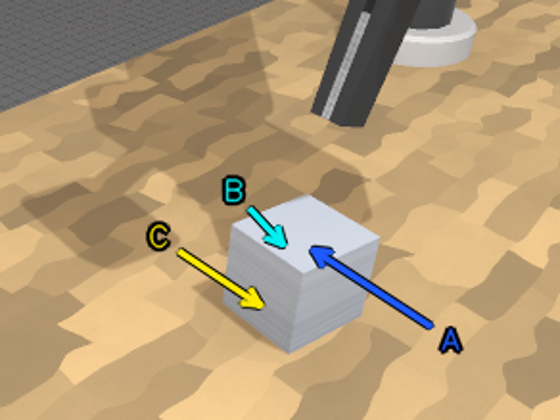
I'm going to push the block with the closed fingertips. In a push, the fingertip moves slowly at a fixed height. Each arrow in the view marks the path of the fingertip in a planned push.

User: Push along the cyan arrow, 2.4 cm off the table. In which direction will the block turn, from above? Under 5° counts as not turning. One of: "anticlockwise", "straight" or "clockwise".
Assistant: straight
